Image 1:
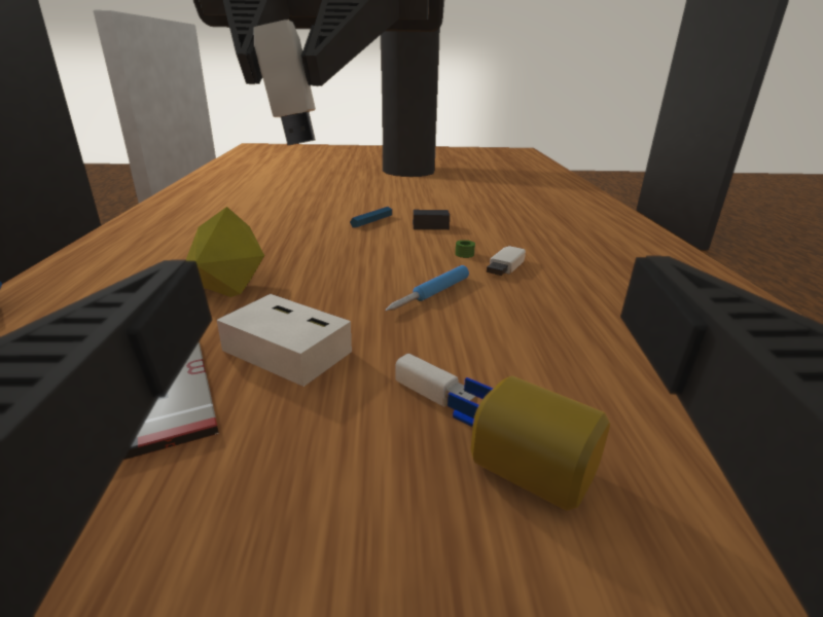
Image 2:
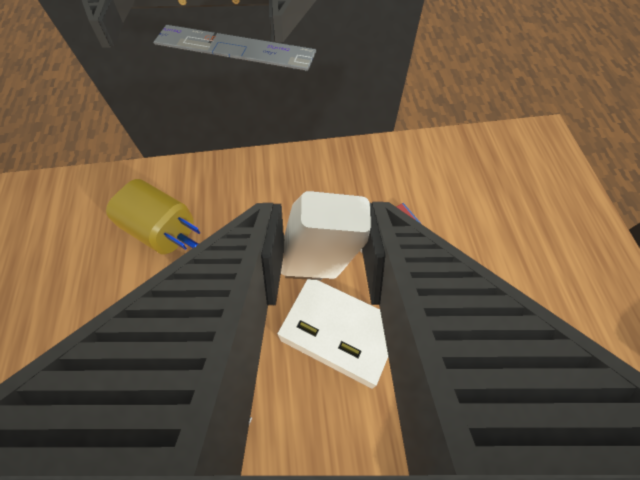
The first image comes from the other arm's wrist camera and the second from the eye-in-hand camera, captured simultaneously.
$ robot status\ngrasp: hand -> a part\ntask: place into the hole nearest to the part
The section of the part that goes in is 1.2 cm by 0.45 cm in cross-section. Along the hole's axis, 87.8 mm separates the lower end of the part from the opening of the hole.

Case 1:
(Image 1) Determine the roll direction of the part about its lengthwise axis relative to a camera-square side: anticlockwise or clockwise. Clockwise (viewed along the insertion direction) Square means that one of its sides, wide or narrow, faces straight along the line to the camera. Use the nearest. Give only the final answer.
clockwise
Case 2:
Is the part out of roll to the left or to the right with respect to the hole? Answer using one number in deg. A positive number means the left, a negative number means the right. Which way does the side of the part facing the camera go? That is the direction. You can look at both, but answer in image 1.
-27
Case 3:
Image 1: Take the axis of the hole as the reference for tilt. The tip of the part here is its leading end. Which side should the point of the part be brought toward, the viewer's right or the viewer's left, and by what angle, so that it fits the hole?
The viewer's left, 10°
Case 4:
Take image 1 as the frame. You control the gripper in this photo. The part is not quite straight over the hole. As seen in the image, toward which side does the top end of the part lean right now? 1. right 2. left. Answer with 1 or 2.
2
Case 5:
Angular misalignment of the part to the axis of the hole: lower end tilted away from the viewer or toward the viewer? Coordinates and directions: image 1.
toward
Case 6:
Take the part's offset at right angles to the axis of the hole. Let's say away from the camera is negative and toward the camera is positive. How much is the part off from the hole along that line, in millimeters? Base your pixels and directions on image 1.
-3.5 mm
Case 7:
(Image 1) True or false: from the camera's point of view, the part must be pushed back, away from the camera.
False
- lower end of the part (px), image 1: x=301, y=143
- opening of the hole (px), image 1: x=318, y=322
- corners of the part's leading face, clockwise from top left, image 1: x=287, y=145, x=313, y=141, x=316, y=140, x=290, y=145
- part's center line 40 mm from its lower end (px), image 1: x=277, y=41
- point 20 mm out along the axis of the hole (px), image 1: x=315, y=286
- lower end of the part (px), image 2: x=303, y=272
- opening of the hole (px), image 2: x=307, y=328
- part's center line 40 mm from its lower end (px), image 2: x=330, y=223
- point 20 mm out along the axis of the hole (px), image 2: x=306, y=318
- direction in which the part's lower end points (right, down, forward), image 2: [-0.19, 0.36, 0.91]
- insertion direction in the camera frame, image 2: [0.01, 0.46, 0.89]
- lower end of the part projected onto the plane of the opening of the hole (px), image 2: x=311, y=333
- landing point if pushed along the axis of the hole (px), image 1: x=315, y=319
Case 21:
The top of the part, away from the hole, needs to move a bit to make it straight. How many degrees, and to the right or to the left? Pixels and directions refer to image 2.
12° to the left
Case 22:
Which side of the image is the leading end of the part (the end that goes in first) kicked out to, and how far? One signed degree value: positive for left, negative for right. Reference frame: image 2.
12°
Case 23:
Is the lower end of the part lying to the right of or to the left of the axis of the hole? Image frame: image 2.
right
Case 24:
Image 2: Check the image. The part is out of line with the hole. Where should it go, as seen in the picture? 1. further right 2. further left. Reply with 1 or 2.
2
